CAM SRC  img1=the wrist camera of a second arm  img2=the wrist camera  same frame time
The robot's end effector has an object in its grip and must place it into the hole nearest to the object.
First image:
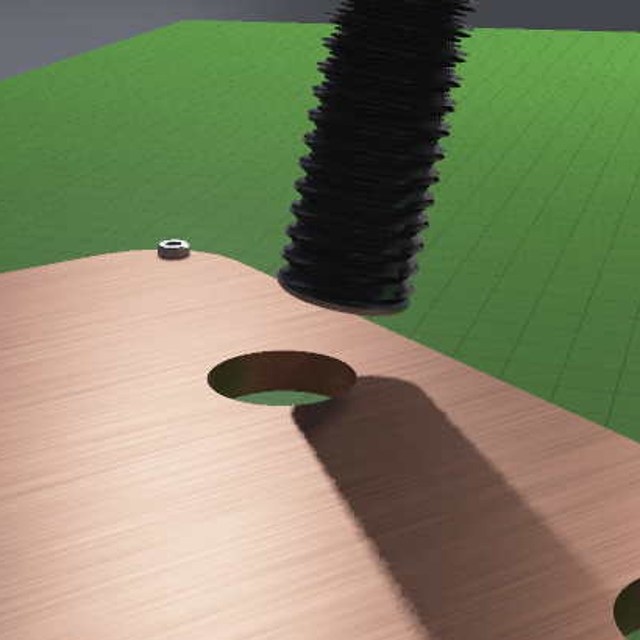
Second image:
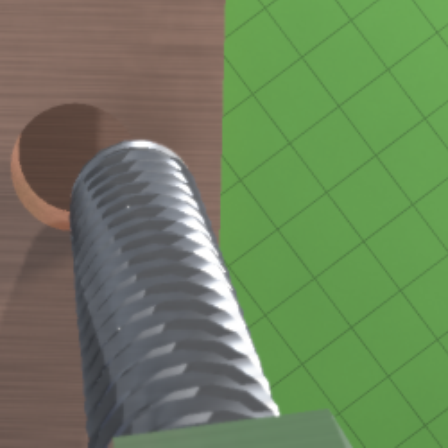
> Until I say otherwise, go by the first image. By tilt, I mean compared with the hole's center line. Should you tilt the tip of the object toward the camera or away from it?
away
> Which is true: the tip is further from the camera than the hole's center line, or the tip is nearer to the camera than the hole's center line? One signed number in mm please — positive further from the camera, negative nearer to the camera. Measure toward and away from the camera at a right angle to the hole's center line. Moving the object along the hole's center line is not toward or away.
4
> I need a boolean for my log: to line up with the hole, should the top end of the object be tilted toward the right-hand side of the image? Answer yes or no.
no
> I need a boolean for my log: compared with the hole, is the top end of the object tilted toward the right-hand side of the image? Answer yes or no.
yes
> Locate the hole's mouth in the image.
(281, 376)
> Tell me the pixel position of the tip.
(342, 294)
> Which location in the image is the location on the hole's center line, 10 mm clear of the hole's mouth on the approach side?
(280, 292)
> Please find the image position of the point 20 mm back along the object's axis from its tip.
(380, 117)
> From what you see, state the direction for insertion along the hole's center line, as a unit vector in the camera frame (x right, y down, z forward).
[0.02, 0.90, 0.43]
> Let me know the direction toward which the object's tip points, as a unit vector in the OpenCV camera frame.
[-0.18, 0.90, 0.40]
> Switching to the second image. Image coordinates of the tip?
(132, 198)
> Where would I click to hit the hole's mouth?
(74, 167)
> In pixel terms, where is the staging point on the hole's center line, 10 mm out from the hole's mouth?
(64, 201)
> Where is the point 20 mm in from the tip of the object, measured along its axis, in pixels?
(155, 302)
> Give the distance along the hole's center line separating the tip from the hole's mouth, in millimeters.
8 mm
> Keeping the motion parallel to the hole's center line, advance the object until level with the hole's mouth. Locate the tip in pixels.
(136, 170)
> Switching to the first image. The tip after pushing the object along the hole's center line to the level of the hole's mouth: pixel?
(341, 362)
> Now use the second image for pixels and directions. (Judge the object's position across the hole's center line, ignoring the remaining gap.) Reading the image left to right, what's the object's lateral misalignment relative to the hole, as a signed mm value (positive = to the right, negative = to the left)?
+8 mm
